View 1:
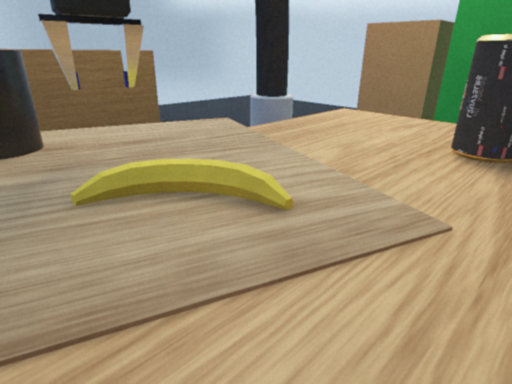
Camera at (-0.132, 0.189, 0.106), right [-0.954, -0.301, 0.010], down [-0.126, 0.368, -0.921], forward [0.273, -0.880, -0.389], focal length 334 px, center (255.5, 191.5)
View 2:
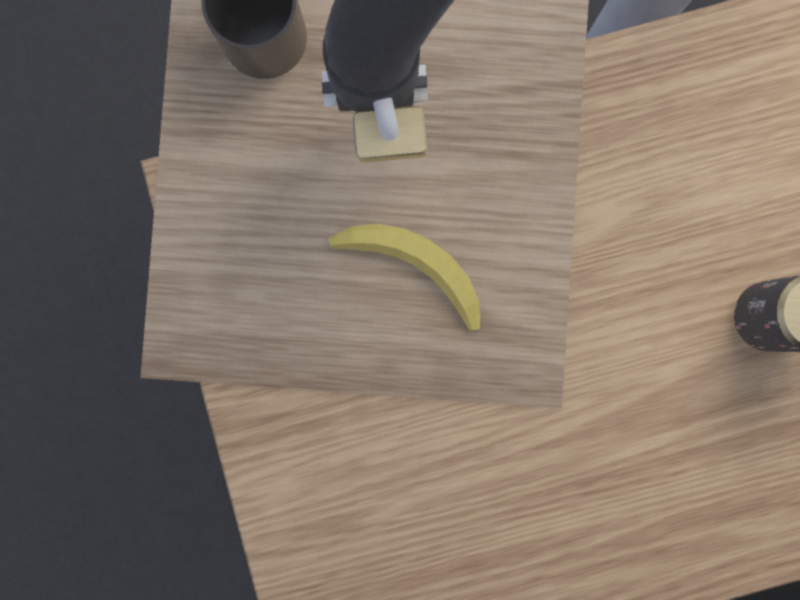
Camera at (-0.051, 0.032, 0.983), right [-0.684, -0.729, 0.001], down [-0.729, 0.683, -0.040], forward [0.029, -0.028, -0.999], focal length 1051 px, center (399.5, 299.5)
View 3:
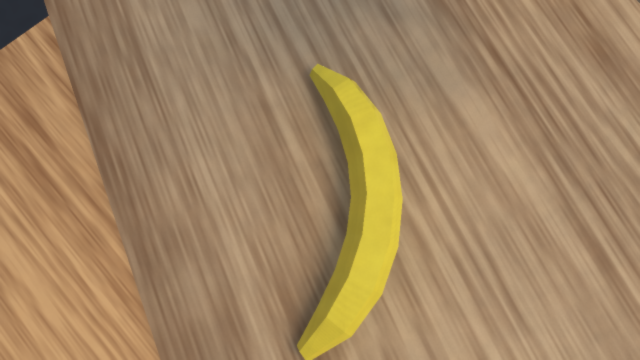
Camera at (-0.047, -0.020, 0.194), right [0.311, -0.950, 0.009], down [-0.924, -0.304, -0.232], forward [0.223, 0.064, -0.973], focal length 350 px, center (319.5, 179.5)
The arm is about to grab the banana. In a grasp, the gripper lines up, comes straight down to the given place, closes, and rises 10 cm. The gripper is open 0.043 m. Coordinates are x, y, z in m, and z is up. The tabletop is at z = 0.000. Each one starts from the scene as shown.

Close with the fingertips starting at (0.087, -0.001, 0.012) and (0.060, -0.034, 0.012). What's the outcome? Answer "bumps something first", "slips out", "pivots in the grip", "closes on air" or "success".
closes on air

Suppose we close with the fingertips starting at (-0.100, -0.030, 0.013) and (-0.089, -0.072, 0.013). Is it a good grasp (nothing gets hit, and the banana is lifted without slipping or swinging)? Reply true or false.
false
